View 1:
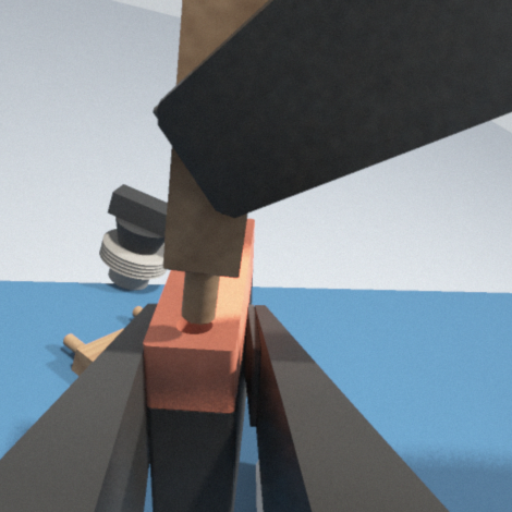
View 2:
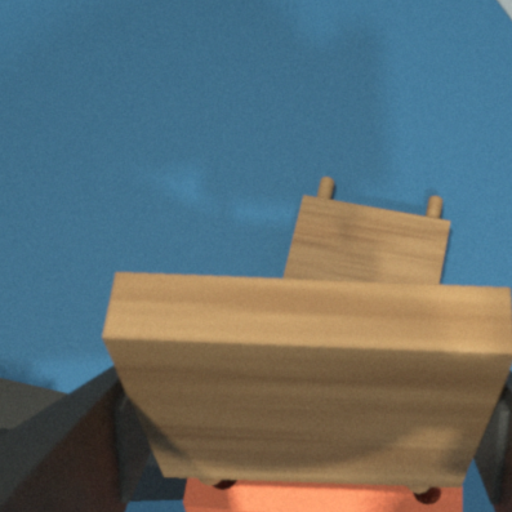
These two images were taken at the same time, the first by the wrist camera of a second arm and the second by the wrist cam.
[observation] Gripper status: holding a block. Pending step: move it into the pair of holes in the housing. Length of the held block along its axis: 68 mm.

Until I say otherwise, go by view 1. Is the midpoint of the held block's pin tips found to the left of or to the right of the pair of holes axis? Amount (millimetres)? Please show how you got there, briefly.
Leading end at (208, 262), pair of holes at (208, 270)
Gap along the axis ≈ 3.0 mm
Pushed straight in, it lands at (208, 275)
Its miss has a component of 0.8 px to the left
Scale that way ≈ 4.8 px/mm
Offset = 0.8 / 4.8 = 0.2 mm
=> left, 0.2 mm

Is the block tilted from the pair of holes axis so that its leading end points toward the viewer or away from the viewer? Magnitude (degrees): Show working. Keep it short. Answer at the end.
If it were straight, the block would be seen about 66° from end-on
It's seen about 65° from end-on
Its tail end leans 66 - 65 = 1° toward the viewer, so its leading end points away from the viewer
=> away, 1 degree

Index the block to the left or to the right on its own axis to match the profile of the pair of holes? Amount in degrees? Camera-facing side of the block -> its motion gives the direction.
left, 2 degrees

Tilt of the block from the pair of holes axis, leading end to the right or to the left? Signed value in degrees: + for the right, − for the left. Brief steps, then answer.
Leading end at (208, 262)
30 mm back along its center line: (224, 113)
If it were straight, that would be at (208, 112)
The difference has a component of 16.3 px to the right
At about 5.48 px/mm, that's 16.3 / 5.48 = 3.0 mm
Its tail end leans asin(3.0 / 30) = 6° that way, so its leading end points to the left
=> -6

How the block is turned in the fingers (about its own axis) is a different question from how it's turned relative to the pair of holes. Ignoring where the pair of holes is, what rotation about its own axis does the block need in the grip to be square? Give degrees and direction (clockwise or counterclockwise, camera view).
2° counterclockwise

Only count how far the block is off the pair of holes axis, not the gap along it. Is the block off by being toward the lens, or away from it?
Toward the lens, 2.5 mm.
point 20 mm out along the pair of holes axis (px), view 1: (209, 177)
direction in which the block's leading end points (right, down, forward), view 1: [-0.11, 0.86, 0.50]
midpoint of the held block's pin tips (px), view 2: (314, 477)
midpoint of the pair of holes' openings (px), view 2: (325, 484)
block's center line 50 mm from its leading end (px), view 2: (312, 368)
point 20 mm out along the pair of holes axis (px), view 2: (326, 440)
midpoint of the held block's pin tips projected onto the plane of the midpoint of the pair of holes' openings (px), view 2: (314, 483)
